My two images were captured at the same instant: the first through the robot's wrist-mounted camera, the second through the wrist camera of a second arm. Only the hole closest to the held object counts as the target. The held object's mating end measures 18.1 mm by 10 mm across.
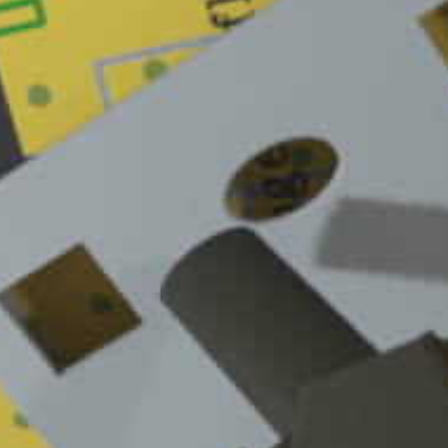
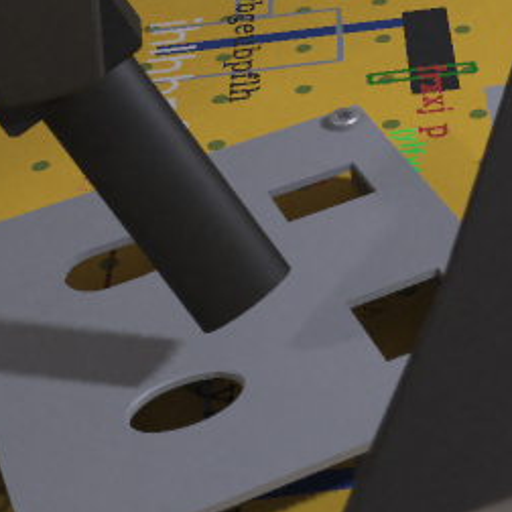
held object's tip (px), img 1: x=208, y=266
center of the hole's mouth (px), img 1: x=282, y=182
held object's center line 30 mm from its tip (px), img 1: x=309, y=372
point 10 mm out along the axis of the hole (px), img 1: x=282, y=207
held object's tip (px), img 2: x=247, y=299
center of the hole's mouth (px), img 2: x=185, y=399
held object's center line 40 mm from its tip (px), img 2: x=106, y=112
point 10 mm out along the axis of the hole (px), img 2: x=176, y=353
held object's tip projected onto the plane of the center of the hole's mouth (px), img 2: x=260, y=370
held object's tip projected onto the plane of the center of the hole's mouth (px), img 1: x=213, y=225

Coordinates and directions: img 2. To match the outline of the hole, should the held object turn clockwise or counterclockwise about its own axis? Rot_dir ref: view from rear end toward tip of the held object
counterclockwise

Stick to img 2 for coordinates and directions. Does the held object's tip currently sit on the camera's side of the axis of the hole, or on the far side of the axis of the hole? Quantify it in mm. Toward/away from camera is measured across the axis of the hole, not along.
far side, 2.9 mm

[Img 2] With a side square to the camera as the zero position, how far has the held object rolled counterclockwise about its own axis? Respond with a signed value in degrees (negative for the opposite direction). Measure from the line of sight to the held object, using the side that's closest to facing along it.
-7

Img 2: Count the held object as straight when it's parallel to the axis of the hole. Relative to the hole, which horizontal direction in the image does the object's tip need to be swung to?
Left

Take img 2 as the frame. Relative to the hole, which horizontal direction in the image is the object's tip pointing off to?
Right

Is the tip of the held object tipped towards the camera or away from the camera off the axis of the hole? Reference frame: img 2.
towards

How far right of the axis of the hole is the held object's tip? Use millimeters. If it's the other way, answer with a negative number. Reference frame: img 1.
-10.7
